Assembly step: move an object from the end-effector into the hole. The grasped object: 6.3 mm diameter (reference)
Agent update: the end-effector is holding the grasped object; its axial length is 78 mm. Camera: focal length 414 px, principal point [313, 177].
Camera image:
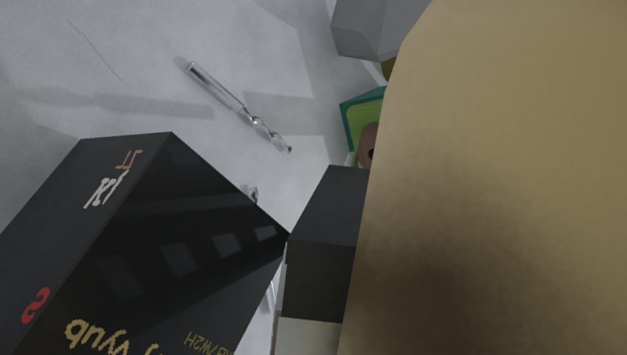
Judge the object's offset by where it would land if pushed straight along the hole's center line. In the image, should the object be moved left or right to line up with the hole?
Right
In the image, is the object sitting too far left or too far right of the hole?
Left
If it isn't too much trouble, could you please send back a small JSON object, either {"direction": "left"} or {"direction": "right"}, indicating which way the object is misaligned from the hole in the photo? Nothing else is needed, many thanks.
{"direction": "left"}
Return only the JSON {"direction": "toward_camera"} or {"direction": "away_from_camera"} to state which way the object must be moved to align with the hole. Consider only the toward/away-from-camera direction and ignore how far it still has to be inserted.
{"direction": "away_from_camera"}
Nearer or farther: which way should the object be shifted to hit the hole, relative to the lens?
Farther
